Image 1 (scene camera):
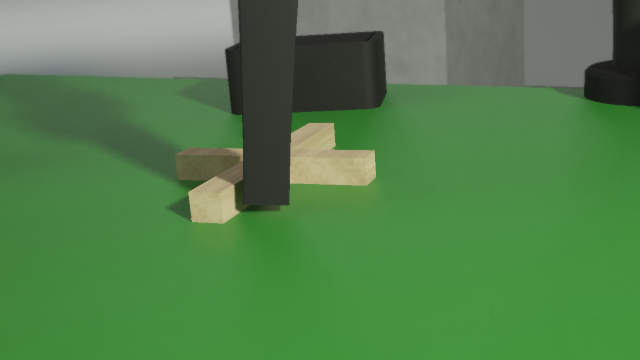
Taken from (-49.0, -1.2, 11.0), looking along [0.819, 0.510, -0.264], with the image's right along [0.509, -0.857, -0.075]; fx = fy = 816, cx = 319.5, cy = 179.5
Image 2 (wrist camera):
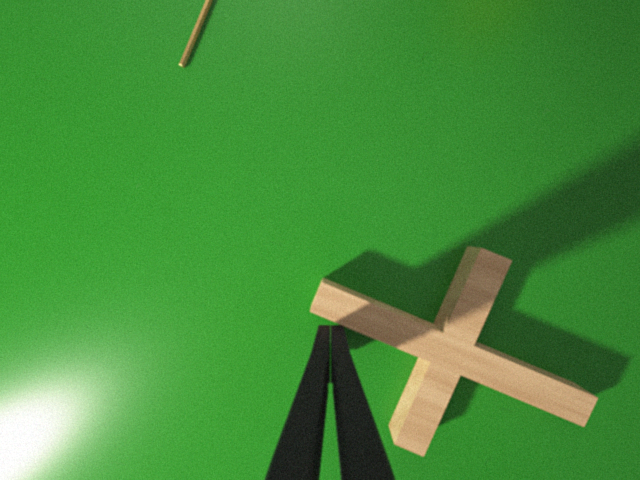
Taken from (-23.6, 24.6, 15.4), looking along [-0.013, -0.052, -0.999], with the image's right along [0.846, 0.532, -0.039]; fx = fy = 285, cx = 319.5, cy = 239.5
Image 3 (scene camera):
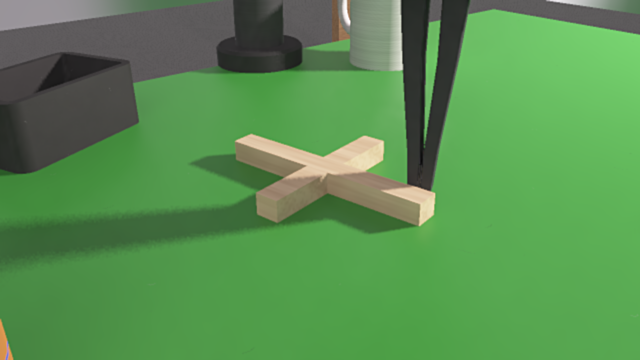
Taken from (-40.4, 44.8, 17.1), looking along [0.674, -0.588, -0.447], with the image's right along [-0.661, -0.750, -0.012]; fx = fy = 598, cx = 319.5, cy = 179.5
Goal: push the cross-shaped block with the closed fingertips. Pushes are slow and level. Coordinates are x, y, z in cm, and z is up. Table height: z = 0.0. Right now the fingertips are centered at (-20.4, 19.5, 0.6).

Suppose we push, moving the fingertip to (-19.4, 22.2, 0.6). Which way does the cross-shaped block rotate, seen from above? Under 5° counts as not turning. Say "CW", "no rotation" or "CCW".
CW
